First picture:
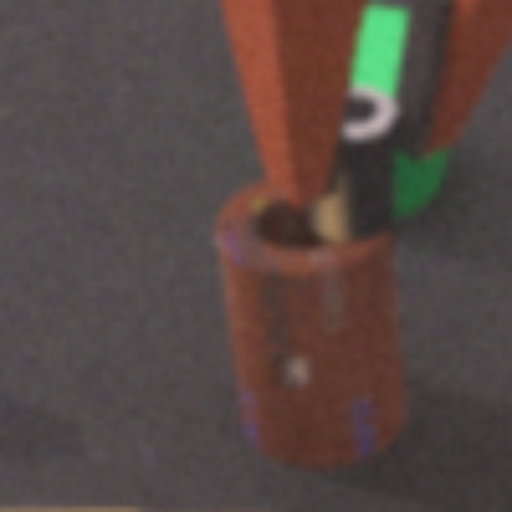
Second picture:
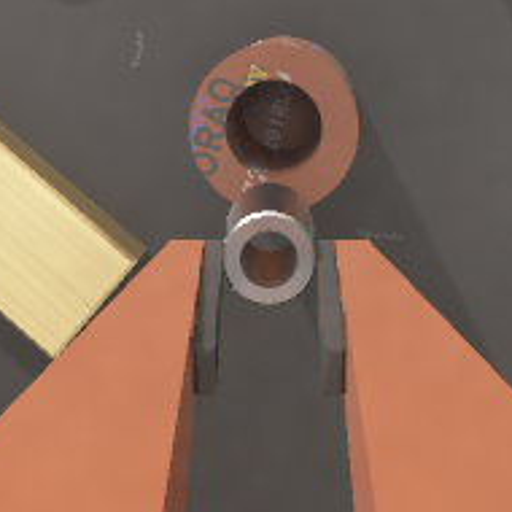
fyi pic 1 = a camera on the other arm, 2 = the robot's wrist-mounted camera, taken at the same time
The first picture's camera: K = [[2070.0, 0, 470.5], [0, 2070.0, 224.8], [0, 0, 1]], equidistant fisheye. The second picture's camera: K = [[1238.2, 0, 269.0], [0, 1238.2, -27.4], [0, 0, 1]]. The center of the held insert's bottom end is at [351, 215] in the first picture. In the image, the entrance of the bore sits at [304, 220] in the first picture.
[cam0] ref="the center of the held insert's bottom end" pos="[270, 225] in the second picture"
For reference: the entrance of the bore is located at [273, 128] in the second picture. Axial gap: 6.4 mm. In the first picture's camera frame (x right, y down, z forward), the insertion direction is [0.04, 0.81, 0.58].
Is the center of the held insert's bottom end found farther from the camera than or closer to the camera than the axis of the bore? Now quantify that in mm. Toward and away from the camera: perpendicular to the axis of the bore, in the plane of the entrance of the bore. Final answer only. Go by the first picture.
closer, 9.0 mm
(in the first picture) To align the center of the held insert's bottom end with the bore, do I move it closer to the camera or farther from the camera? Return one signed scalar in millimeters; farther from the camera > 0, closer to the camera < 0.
9.0
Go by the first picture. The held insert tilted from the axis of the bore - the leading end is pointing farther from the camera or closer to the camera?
farther
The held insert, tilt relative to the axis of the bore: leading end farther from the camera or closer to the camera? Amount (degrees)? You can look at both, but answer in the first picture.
farther, 2°
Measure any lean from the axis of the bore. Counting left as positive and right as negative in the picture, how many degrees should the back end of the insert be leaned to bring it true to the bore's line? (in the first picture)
4°
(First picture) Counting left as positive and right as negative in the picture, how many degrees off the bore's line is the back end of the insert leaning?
-4°
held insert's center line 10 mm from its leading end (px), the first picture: [352, 141]
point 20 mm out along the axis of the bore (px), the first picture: [288, 74]
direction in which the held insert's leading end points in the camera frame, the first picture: [-0.04, 0.80, 0.60]
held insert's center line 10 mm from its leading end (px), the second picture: [269, 248]
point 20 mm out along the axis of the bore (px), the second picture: [263, 147]
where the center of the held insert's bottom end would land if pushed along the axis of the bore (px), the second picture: [273, 215]
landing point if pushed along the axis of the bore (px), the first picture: [355, 261]
